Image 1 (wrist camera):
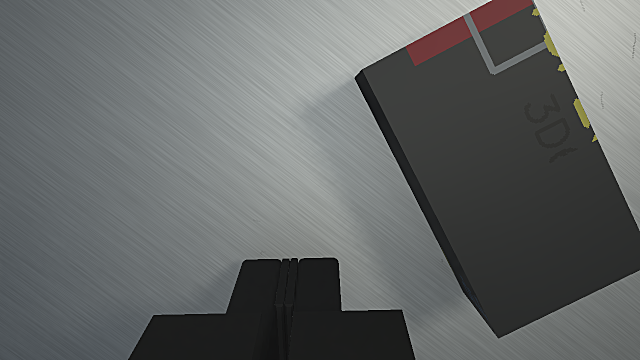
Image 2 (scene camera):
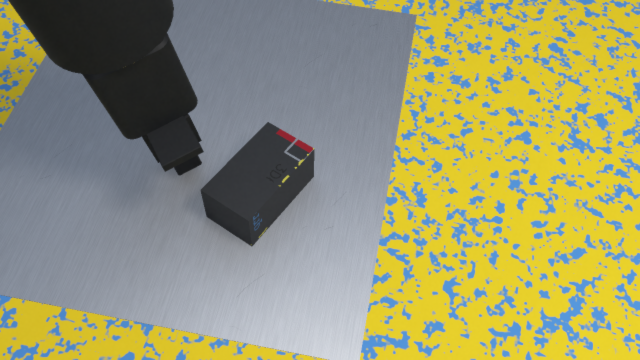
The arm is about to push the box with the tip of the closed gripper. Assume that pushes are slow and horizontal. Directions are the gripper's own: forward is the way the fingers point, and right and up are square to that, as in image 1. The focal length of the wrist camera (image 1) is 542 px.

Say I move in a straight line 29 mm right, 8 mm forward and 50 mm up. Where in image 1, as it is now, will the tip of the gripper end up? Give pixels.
(403, 85)

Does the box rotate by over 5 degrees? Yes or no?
Yes

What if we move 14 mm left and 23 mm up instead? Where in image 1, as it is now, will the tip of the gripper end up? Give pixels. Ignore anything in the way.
(229, 204)

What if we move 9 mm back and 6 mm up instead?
(288, 283)
